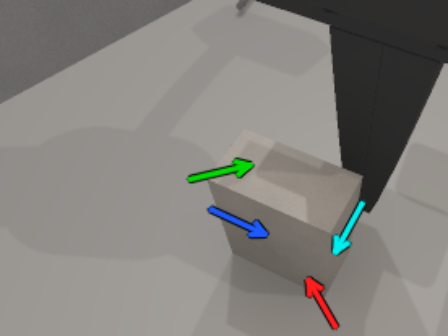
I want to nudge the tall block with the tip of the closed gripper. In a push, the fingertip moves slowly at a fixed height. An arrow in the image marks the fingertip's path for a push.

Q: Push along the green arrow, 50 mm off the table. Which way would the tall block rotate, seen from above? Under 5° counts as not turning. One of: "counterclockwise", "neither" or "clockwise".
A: clockwise
